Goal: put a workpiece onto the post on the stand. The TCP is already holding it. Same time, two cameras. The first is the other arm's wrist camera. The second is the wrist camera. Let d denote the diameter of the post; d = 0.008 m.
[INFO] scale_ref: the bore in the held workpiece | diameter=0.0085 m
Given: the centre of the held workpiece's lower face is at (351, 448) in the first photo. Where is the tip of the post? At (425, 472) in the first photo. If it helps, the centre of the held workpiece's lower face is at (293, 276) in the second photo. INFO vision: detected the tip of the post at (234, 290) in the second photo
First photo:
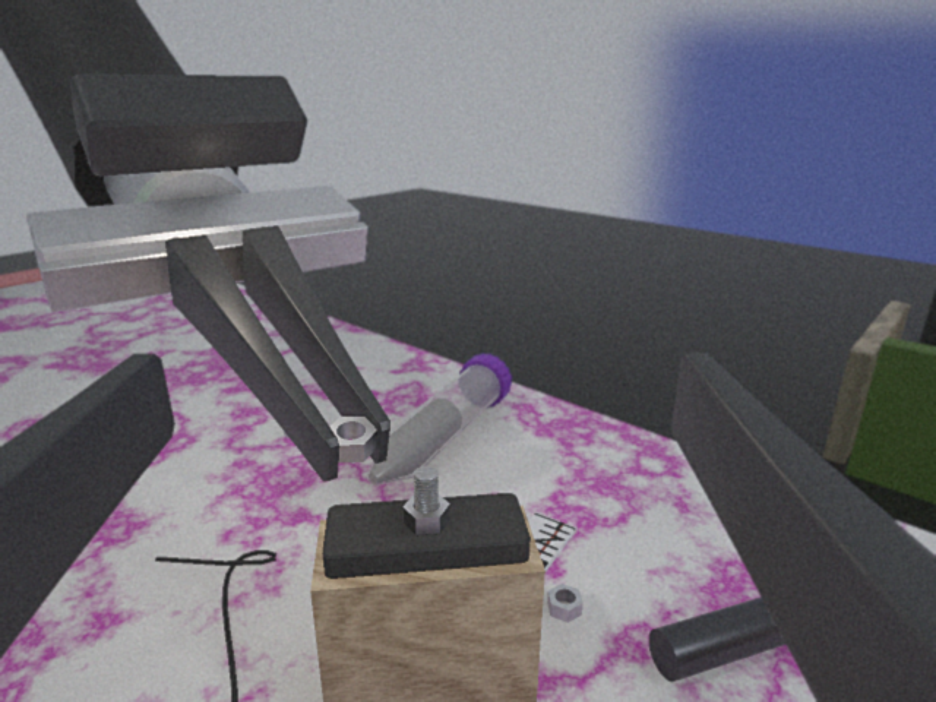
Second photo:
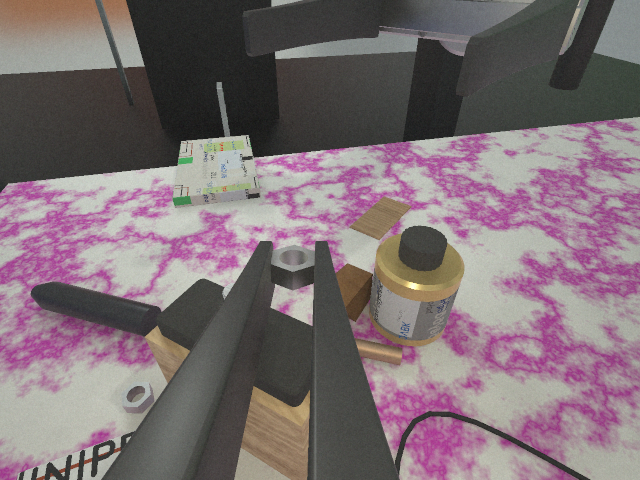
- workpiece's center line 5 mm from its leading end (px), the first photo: (351, 435)
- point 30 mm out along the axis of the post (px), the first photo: (423, 386)
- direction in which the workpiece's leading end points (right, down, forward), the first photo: [-0.06, 0.85, 0.52]
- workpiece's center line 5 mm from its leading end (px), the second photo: (293, 262)
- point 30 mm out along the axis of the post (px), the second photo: (218, 218)
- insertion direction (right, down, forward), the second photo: [0.00, 0.78, 0.63]
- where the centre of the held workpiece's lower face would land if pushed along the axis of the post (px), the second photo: (295, 304)
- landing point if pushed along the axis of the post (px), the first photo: (354, 485)
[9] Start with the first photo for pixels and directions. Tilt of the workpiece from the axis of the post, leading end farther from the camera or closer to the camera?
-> farther
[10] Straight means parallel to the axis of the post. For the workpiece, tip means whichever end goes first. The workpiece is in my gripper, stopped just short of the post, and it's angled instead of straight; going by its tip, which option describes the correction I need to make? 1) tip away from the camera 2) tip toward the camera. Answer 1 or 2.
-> 2
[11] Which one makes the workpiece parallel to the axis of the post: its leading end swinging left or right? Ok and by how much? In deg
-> 2° right
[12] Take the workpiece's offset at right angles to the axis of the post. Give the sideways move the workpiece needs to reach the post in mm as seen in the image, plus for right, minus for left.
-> +21.8 mm
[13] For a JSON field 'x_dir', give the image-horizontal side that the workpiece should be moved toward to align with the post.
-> right
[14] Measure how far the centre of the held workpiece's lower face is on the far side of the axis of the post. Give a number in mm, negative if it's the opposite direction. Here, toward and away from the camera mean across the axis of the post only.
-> -4.2
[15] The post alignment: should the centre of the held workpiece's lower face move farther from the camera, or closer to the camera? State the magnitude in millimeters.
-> 4.2 mm farther
